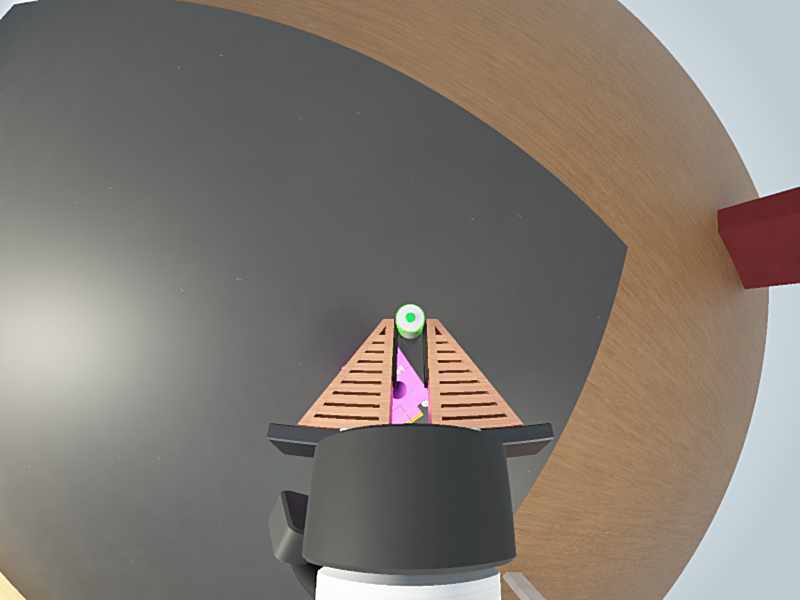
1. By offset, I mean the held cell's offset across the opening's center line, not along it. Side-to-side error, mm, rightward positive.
1.7 mm

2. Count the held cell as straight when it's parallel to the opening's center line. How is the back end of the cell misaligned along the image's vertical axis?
Tilted up

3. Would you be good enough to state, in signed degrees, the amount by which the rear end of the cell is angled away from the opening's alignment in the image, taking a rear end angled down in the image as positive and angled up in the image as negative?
-10.7°

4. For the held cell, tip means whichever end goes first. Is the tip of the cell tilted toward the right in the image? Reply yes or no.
yes

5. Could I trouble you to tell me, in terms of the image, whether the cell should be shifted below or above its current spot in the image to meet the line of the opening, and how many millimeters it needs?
Below, 32.7 mm
